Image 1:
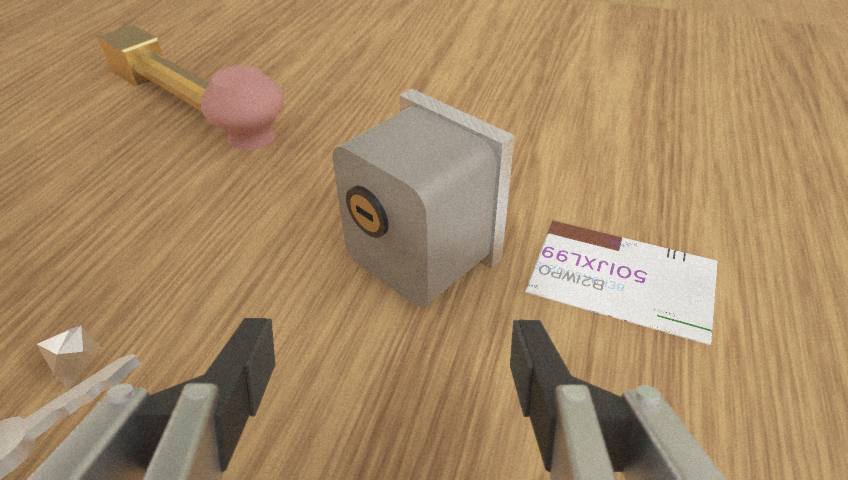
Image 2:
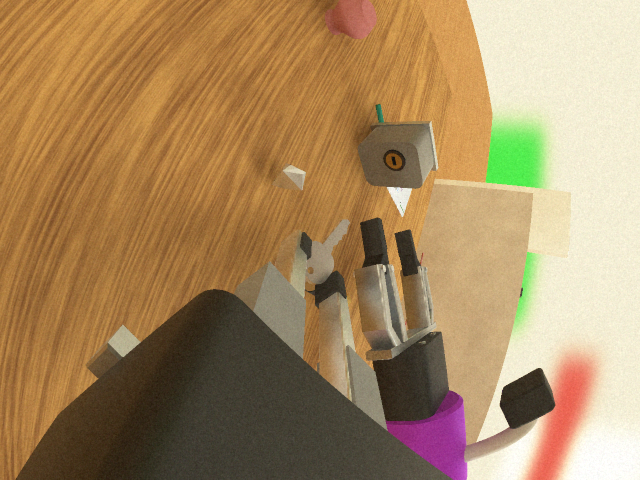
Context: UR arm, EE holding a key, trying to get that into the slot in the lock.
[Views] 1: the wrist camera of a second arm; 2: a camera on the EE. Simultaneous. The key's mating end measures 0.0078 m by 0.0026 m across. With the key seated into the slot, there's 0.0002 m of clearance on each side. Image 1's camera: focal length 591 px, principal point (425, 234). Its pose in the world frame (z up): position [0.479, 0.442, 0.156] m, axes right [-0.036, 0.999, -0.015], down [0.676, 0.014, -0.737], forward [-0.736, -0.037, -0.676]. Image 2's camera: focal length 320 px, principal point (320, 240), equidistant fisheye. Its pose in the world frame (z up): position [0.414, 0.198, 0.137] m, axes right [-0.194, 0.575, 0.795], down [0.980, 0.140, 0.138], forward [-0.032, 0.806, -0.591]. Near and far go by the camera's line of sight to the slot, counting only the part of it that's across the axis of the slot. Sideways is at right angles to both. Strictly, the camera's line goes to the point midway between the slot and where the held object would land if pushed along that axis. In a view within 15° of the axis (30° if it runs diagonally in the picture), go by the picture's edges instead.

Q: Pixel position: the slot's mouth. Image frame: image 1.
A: (364, 213)

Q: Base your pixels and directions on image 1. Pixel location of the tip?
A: (137, 358)

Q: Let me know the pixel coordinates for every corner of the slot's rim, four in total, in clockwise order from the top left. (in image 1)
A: (355, 204), (373, 215), (373, 222), (356, 211)

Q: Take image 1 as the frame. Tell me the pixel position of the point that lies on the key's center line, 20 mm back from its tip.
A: (57, 410)

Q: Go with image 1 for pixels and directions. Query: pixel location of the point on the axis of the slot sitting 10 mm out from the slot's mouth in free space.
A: (341, 228)

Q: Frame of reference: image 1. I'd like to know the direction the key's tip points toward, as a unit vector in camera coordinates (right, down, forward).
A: [0.69, -0.50, 0.52]

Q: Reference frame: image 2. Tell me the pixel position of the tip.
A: (347, 221)

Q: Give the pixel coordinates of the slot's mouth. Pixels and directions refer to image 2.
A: (393, 161)

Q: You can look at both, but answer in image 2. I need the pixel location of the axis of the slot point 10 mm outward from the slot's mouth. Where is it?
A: (389, 167)

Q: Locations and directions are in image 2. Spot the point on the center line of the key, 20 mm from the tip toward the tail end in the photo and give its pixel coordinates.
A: (331, 242)

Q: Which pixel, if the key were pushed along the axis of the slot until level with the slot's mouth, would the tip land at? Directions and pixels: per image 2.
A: (394, 160)

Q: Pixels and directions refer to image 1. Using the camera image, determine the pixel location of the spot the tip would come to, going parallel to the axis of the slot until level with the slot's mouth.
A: (363, 211)

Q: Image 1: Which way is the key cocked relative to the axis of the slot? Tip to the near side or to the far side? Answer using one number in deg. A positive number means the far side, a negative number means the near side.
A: -1

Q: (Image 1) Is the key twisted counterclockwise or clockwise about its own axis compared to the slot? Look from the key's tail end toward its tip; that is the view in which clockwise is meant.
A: counterclockwise

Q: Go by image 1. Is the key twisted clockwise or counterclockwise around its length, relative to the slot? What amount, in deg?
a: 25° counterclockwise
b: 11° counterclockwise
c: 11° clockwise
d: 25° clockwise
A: a
